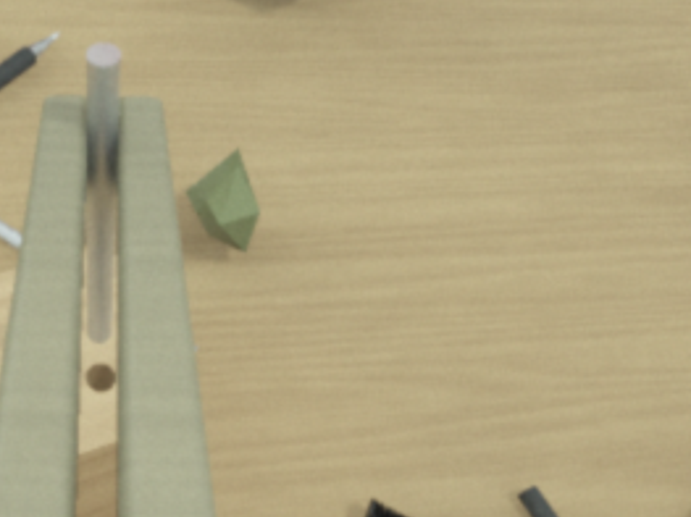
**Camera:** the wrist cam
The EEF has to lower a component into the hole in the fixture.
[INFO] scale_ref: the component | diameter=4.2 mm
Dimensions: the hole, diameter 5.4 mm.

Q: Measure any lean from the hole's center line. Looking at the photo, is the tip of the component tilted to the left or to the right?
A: To the right.
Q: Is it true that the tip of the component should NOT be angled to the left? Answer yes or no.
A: no
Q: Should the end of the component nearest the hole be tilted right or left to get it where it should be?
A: left
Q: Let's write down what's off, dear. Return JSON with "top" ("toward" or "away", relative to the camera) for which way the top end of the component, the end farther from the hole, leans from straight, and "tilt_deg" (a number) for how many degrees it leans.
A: {"top": "toward", "tilt_deg": 2}
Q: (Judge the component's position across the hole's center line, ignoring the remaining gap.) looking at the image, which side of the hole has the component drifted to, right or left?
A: left
